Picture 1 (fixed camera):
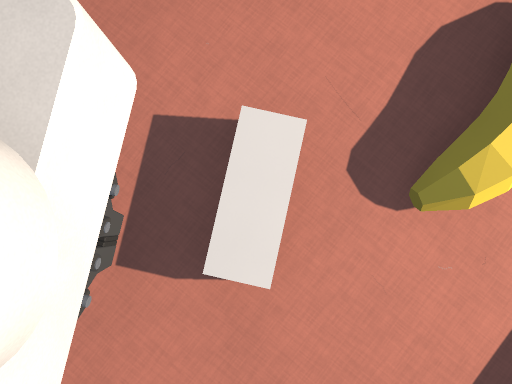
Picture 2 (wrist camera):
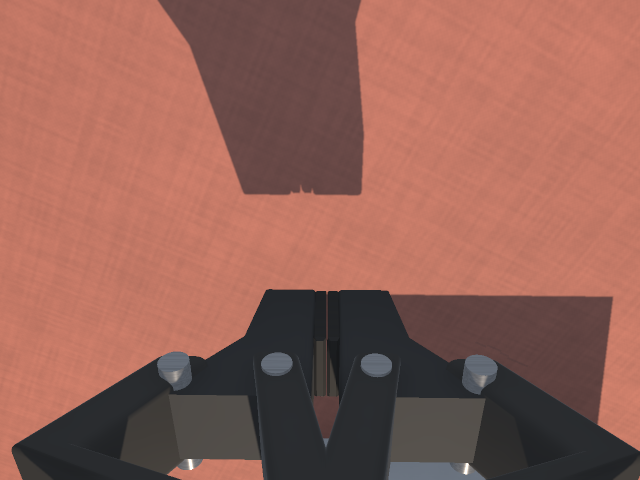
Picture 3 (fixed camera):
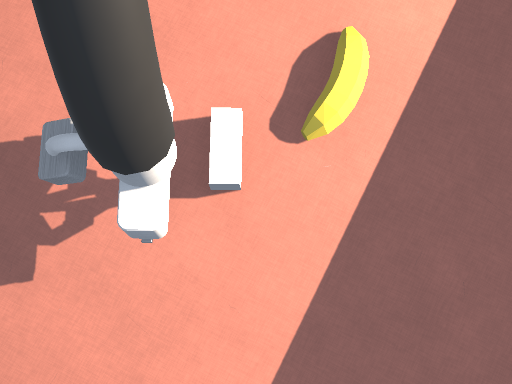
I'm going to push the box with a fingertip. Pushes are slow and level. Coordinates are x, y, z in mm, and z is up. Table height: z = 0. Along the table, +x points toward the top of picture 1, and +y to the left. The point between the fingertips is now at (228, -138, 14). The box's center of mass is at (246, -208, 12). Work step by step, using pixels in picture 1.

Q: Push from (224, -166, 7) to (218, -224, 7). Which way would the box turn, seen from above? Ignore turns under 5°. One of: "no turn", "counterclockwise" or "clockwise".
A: Center of mass: (255, 197)
Path: (167, 245) to (288, 257)
Looking along the push, its line passes 27 mm right of the center of mass.
Pushing on the right turns it counterclockwise.
Answer: counterclockwise
